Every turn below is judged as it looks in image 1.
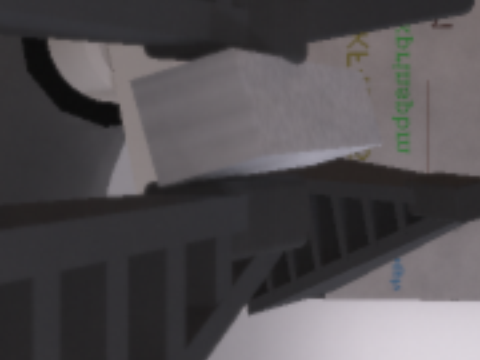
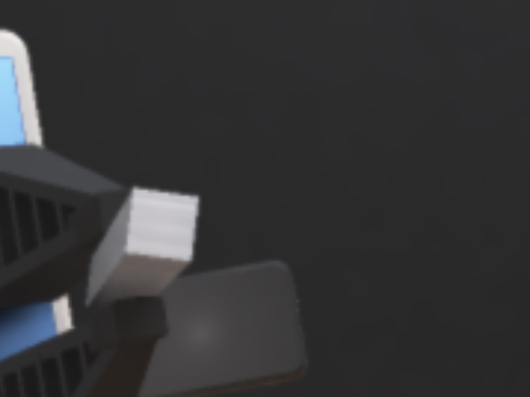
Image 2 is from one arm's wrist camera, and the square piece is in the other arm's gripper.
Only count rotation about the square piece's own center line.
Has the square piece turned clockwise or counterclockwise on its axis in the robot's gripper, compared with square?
Counterclockwise
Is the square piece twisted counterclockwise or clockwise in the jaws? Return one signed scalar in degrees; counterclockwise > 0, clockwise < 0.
+16
